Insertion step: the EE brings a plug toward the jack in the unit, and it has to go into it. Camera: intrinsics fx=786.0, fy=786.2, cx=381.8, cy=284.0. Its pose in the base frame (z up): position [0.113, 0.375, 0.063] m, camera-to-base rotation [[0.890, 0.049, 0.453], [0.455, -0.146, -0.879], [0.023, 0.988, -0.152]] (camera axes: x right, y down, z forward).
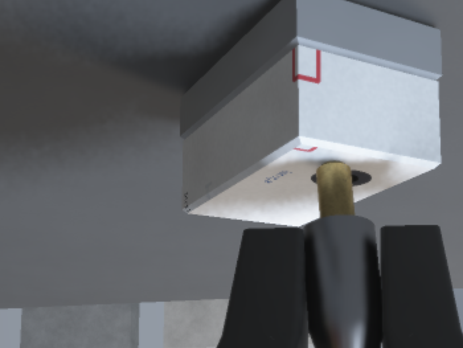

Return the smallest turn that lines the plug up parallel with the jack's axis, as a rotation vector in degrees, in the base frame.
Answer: [11, 1, 0]
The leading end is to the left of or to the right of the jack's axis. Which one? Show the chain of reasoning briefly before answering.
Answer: Leading end at [333, 166], jack at [341, 178]
Gap along the axis ≈ 0.5 mm
Pushed straight in, it lands at [333, 163]
Its miss has a component of 8.1 px left
Scale that way ≈ 6.12 px/mm
Offset = 8.1 / 6.12 = 1.3 mm
=> left
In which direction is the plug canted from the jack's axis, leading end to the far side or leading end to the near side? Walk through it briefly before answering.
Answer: If it were straight, the plug would be seen about 73° from end-on
It's seen about 62° from end-on
Its rear end leans 73 - 62 = 11° to the near side, so its leading end points to the far side
=> far side
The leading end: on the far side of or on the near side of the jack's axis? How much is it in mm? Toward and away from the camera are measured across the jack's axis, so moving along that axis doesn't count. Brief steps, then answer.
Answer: Leading end at [333, 166], jack at [341, 178]
Gap along the axis ≈ 0.5 mm
Pushed straight in, it lands at [333, 163]
Its miss has a component of 15.3 px to the near side
Scale that way ≈ 1.81 px/mm
Offset = 15.3 / 1.81 = 8.5 mm
=> near side, 8.5 mm
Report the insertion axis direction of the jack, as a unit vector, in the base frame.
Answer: [0.00, 0.00, -1.00]
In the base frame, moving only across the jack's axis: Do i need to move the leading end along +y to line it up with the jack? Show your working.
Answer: Move right ≈ 1.3 mm, along [0.91, 0.41, 0.00]
Move to the far side ≈ 8.5 mm, along [0.41, -0.91, 0.00]
y: 1.3 × 0.41 + 8.5 × -0.91 = -7.2 mm
=> no
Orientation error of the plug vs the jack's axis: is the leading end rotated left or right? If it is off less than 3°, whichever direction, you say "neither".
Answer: left
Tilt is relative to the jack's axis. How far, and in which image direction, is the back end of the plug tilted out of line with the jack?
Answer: 4° to the right
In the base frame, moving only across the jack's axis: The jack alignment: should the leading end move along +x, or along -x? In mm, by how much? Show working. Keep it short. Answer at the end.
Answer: Move right ≈ 1.3 mm, along [0.91, 0.41, 0.00]
Move to the far side ≈ 8.5 mm, along [0.41, -0.91, 0.00]
x: 1.3 × 0.91 + 8.5 × 0.41 = 4.7 mm
=> +x, 4.7 mm
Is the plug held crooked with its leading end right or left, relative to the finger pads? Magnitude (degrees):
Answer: left, 4°
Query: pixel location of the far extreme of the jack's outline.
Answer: [341, 183]
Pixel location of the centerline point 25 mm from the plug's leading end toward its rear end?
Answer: [346, 317]
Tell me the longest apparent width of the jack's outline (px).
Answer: 35 px
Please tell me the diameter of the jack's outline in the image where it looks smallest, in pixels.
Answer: 10 px
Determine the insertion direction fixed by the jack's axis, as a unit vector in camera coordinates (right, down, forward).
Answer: [-0.02, -0.99, 0.15]
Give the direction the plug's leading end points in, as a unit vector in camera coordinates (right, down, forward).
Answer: [-0.10, -0.94, 0.33]
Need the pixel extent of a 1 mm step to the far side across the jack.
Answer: 1.7
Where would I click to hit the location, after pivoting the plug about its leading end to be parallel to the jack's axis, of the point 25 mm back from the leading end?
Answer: [335, 323]
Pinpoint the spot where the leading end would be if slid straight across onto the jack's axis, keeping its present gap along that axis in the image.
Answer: [341, 181]
